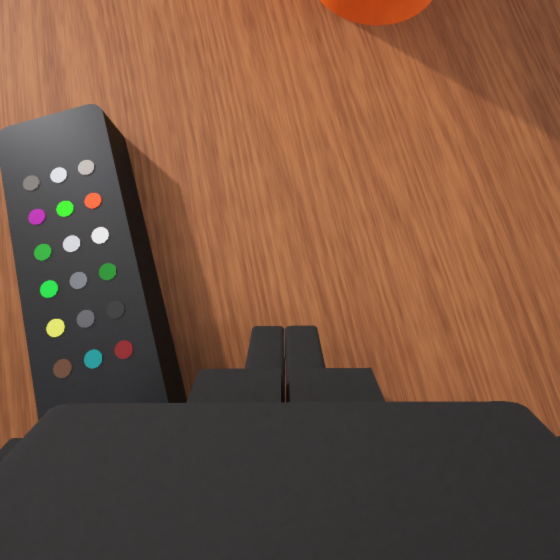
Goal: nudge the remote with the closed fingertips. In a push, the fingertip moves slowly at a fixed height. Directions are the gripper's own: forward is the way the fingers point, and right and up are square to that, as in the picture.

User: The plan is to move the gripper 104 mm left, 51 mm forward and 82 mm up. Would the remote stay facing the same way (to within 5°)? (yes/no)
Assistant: no
